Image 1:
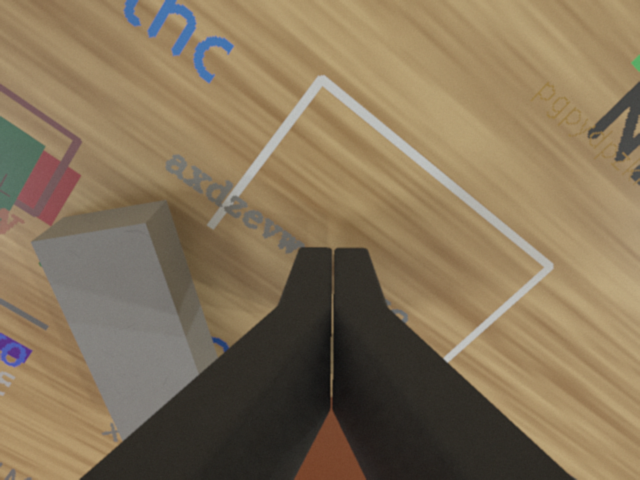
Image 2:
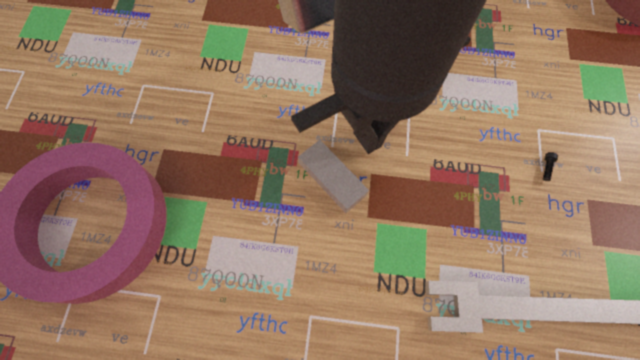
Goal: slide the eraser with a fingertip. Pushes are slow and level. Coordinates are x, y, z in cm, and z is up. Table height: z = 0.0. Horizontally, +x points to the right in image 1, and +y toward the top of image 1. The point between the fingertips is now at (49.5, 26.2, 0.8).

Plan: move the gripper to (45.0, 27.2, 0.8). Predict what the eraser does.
It slides, and turns counterclockwise by about 35° (seen from above).

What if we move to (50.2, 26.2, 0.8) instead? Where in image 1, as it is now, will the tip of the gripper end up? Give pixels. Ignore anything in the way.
(368, 298)

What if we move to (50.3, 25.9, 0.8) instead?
(371, 312)
